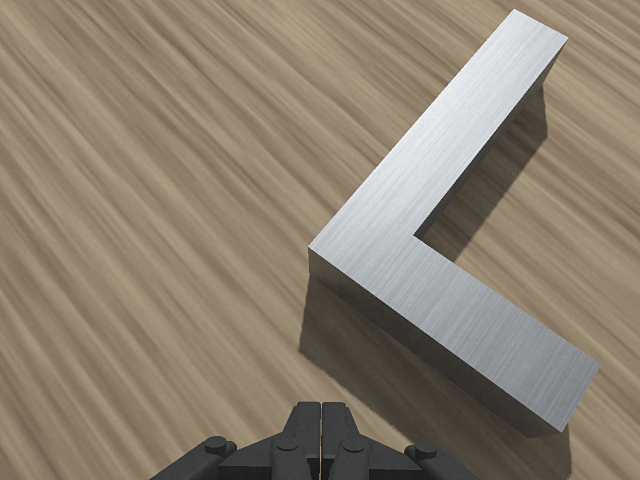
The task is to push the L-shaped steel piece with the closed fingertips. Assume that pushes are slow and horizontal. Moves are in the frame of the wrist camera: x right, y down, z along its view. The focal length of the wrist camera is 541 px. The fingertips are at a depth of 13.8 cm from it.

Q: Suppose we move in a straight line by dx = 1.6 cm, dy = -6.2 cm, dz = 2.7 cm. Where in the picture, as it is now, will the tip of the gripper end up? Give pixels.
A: (372, 211)

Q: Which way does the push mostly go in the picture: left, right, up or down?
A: up

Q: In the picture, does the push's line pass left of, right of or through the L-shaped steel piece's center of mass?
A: Left of it

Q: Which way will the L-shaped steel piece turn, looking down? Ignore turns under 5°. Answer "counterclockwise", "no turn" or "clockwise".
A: clockwise

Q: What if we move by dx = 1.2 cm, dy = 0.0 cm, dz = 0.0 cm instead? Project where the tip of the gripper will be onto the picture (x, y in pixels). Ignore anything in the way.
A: (369, 449)
